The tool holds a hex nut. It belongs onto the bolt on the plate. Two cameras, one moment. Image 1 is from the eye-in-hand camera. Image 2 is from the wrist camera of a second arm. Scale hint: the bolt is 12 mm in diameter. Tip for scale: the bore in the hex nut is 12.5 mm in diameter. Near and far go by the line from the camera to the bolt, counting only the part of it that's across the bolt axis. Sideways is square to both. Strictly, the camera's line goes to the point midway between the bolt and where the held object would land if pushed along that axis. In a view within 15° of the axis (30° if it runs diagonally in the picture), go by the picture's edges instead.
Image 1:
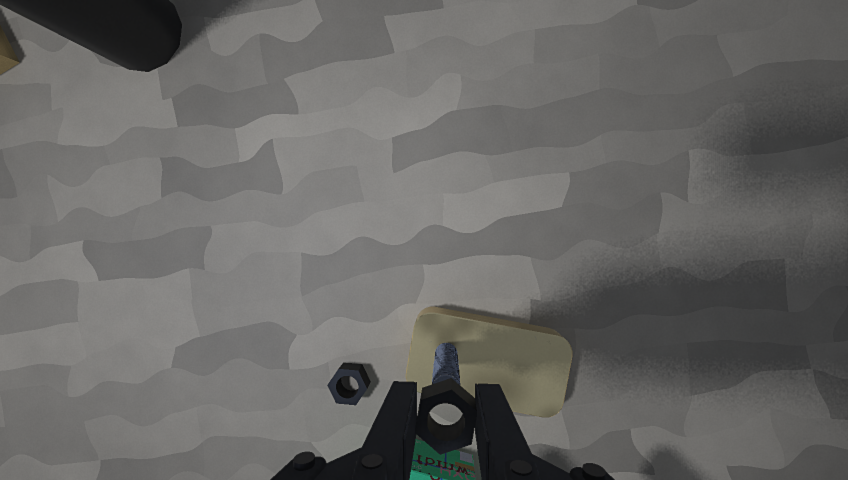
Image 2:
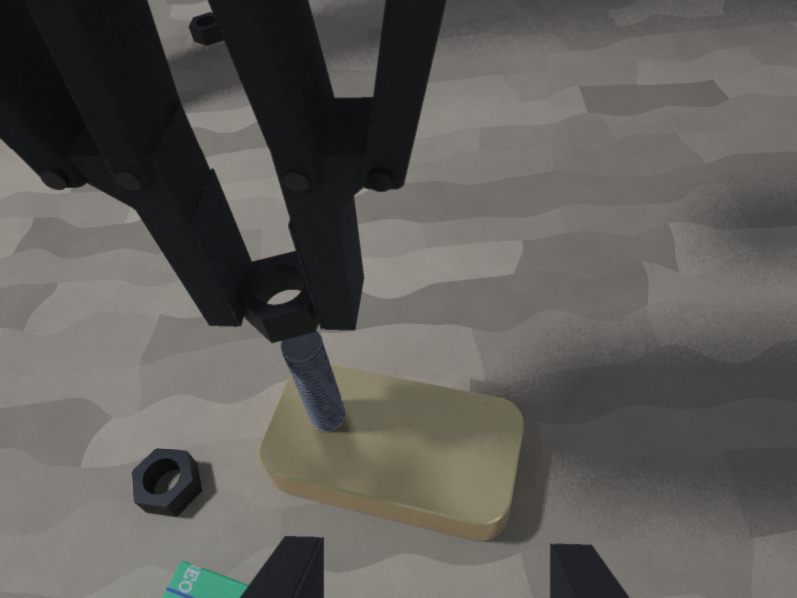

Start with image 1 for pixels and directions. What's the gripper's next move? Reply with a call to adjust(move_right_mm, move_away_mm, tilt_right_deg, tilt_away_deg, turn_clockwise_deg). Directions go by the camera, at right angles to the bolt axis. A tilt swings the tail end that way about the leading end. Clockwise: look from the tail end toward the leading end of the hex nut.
adjust(0.0, 0.0, 0, 0, 0)
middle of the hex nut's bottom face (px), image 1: (445, 407)
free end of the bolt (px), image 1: (446, 389)
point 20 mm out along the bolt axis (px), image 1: (445, 413)
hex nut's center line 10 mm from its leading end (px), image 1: (445, 421)
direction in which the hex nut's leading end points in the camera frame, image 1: [0.06, -0.02, 1.00]
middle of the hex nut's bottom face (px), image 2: (288, 308)
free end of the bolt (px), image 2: (300, 342)
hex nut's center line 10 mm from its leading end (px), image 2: (279, 284)
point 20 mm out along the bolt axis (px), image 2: (284, 298)
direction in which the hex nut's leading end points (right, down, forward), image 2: [0.08, 0.61, 0.79]
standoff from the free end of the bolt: 15.7 mm
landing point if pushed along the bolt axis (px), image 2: (300, 342)
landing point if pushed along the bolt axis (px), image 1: (446, 389)

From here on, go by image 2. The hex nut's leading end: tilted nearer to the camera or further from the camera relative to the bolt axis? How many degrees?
nearer, 0.1°
